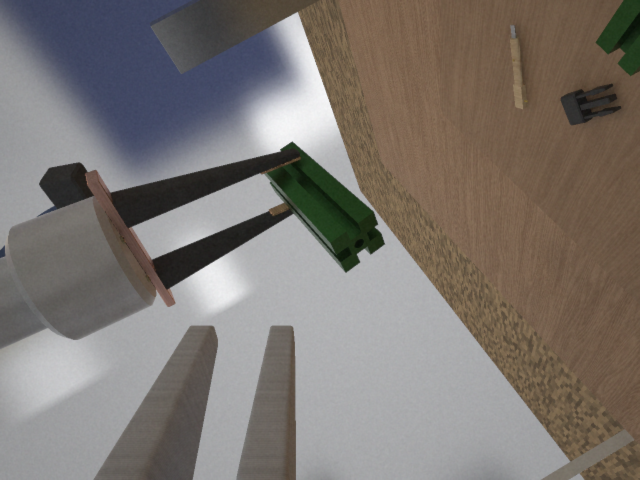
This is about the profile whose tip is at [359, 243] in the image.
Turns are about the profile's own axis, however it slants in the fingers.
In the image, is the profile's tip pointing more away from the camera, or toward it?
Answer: Toward
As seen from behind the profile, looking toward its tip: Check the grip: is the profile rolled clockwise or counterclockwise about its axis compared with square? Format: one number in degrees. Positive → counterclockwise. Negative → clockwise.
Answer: -13
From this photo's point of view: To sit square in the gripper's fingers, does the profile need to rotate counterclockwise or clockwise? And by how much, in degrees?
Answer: Clockwise, 13°
